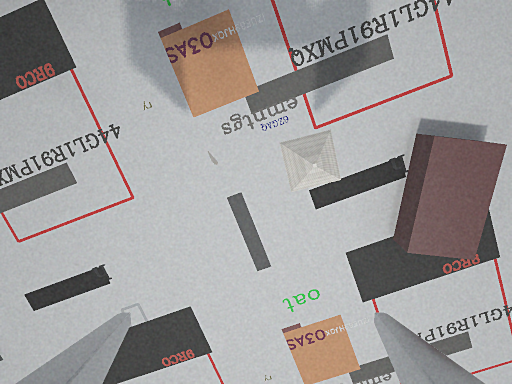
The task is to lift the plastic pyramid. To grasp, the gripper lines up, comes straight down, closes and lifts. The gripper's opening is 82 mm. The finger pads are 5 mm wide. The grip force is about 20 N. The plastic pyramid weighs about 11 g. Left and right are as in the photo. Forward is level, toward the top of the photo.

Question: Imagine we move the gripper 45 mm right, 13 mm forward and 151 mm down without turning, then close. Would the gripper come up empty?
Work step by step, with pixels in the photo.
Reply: Open fingertips: (260, 184) and (368, 184)
Their height above the table: 11 mm
Way in: clear.
Between the pads: nothing. They close 2 mm short of it.
Answer: Yes

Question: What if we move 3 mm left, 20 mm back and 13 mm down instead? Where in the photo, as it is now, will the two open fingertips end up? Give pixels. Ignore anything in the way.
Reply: (139, 342) and (351, 342)

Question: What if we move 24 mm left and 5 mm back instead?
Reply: (62, 330) and (303, 330)

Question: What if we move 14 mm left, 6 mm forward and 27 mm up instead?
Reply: (33, 358) and (355, 358)

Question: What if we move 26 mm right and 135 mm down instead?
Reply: (234, 207) and (348, 207)

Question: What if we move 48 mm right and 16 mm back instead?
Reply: (271, 358) and (508, 358)

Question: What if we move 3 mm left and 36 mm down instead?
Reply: (153, 269) and (339, 268)

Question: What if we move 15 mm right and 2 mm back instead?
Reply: (176, 322) and (419, 322)
